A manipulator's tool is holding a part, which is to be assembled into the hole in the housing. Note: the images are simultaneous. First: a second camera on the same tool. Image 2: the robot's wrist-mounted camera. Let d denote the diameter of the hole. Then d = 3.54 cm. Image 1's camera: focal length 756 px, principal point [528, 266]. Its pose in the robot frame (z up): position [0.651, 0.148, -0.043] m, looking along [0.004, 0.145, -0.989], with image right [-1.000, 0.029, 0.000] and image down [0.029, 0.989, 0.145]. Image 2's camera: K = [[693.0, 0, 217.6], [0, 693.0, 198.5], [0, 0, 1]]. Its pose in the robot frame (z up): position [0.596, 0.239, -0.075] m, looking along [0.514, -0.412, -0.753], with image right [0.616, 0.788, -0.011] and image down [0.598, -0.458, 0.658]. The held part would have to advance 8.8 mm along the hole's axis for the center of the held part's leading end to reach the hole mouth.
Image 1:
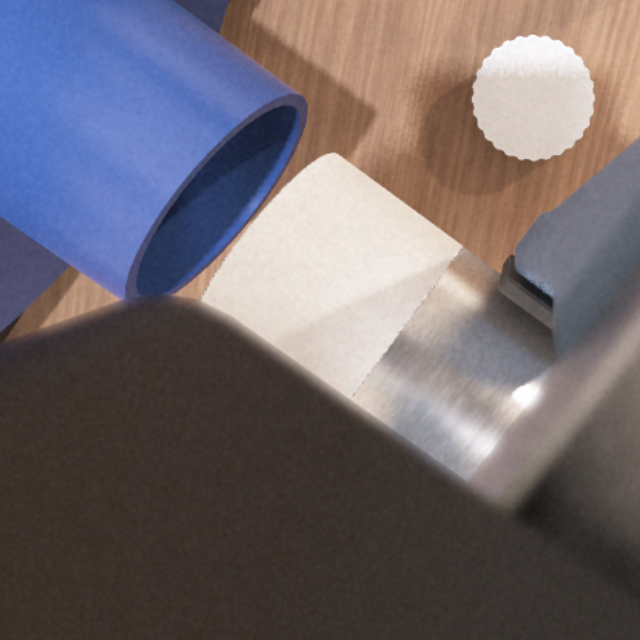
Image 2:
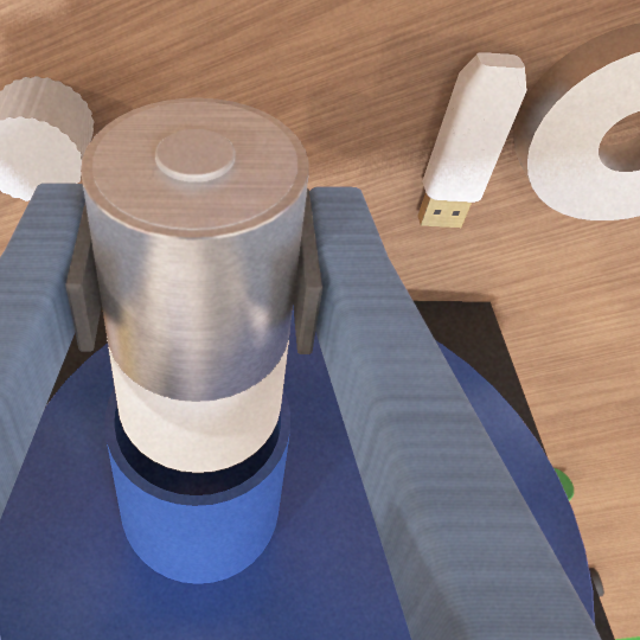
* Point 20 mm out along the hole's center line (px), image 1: [334, 281]
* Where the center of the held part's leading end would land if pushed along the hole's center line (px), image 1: [219, 205]
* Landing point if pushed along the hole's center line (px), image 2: [200, 419]
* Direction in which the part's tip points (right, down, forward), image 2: [-0.01, 0.75, 0.66]
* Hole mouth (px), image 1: [224, 202]
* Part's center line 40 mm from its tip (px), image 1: [485, 396]
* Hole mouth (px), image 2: [197, 414]
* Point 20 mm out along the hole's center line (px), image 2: [196, 357]
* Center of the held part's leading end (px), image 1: [268, 241]
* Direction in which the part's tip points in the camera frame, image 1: [-0.80, -0.59, -0.09]

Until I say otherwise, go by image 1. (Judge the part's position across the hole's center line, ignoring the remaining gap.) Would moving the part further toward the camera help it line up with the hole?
No
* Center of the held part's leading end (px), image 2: [199, 395]
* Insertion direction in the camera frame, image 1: [-0.80, -0.59, -0.09]
